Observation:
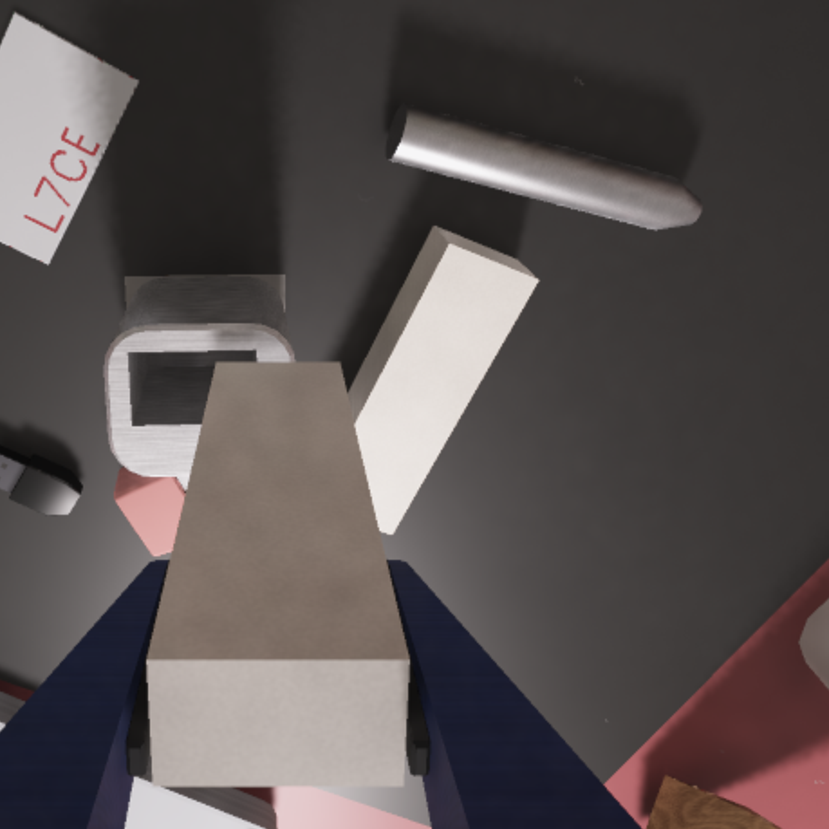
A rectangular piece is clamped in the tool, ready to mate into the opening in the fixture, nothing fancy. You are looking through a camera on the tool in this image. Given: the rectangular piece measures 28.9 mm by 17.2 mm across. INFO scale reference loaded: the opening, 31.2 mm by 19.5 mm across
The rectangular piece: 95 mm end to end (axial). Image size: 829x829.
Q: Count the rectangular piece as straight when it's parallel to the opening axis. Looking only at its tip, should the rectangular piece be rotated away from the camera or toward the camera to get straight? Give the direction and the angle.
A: Toward the camera, 1.5°
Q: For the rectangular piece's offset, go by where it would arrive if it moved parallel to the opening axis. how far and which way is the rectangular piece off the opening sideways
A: 20 mm right
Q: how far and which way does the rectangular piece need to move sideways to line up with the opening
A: 20 mm left
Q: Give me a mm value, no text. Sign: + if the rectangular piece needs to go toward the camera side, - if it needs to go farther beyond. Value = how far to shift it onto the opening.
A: -1
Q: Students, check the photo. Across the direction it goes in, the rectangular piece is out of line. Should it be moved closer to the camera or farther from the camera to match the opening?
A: Farther
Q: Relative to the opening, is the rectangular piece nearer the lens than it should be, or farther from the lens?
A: Nearer
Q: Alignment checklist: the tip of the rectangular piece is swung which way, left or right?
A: right
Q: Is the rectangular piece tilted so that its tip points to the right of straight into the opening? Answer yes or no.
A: yes
